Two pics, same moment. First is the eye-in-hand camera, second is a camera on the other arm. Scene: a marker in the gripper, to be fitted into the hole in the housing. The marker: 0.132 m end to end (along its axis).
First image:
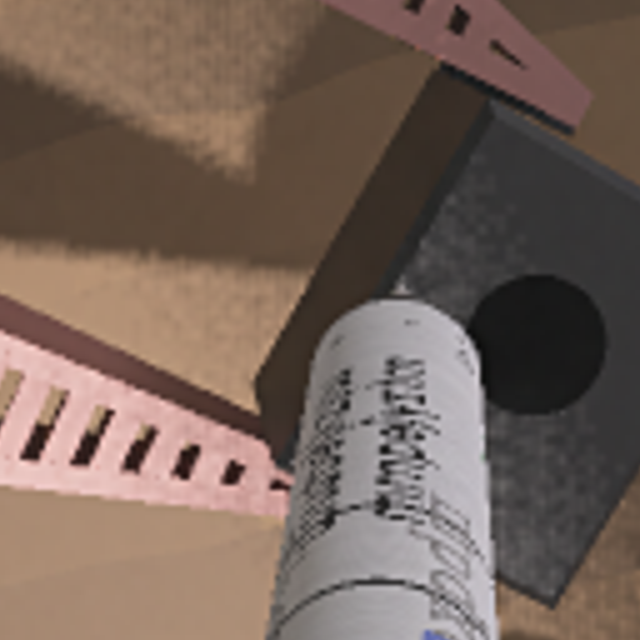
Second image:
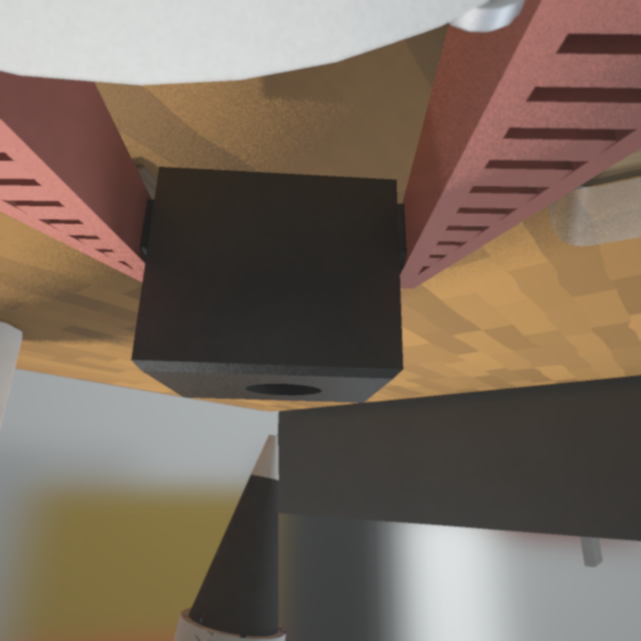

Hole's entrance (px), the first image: [535, 345]
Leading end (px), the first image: [400, 294]
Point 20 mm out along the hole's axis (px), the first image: [577, 391]
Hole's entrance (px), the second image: [283, 390]
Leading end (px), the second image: [273, 435]
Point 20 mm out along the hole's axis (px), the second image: [279, 496]
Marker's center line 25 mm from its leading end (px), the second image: [234, 617]
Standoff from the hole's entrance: 9.9 mm
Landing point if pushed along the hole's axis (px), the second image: [276, 373]
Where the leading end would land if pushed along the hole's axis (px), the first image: [387, 276]
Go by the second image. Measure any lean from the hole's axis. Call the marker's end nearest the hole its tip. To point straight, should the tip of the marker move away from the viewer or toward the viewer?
toward
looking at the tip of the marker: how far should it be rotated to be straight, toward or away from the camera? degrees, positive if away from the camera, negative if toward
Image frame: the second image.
-4°
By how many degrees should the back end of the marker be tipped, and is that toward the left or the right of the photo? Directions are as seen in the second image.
9°, toward the right.
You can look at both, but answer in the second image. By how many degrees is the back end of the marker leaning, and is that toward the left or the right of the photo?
9°, toward the left.
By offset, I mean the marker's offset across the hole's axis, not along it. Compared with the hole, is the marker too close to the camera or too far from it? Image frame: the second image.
Too close
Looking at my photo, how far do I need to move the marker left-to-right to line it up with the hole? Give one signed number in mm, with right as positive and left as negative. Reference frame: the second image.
+1.5 mm
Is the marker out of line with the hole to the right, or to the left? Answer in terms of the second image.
left
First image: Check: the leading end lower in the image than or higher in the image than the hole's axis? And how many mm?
Higher, 7.9 mm
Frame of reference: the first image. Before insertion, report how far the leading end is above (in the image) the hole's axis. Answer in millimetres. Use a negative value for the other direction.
7.9
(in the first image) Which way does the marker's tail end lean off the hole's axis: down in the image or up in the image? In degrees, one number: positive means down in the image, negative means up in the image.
6
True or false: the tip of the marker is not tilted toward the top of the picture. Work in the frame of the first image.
False
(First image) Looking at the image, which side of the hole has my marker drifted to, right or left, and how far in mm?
Left, 15.7 mm
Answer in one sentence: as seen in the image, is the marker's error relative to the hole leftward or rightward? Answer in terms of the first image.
Its error is leftward.
